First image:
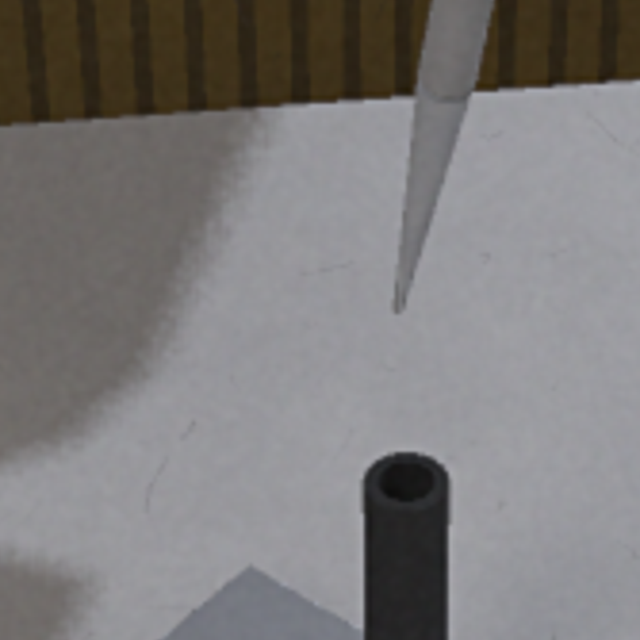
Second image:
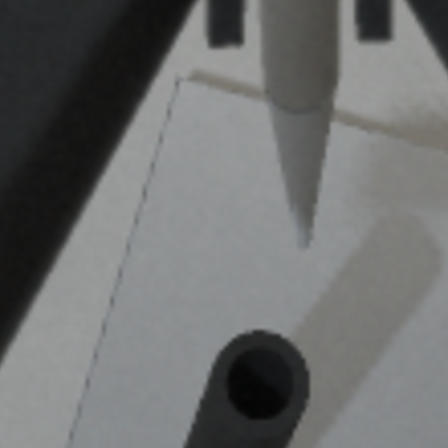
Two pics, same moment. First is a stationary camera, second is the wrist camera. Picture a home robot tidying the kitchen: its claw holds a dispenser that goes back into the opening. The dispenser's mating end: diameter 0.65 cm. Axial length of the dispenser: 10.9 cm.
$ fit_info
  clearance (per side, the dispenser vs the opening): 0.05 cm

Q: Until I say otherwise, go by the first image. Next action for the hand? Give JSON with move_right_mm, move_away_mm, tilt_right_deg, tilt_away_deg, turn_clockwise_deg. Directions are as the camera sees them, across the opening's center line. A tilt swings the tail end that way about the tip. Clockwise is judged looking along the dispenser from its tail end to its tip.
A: {"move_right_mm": 1.1, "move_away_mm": 2.7, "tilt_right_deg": -9, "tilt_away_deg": 4, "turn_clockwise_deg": 0}
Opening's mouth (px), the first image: (406, 481)
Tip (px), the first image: (397, 310)
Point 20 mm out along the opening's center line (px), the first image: (406, 364)
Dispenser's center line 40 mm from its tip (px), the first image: (449, 62)
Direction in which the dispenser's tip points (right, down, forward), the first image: [-0.16, 0.72, 0.67]
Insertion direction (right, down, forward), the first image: [-0.01, 0.78, 0.63]
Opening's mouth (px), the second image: (260, 383)
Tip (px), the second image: (303, 243)
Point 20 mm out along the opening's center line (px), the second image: (287, 315)
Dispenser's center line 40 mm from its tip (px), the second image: (300, 59)
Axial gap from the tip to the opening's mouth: 31 mm
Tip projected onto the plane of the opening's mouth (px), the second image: (259, 355)
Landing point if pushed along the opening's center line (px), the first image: (397, 495)
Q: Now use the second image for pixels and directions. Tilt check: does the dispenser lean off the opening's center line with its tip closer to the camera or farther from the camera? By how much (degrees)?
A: Farther, 4°
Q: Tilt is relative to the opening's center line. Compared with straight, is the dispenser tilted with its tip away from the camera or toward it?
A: It's tilted with its tip away from the camera.
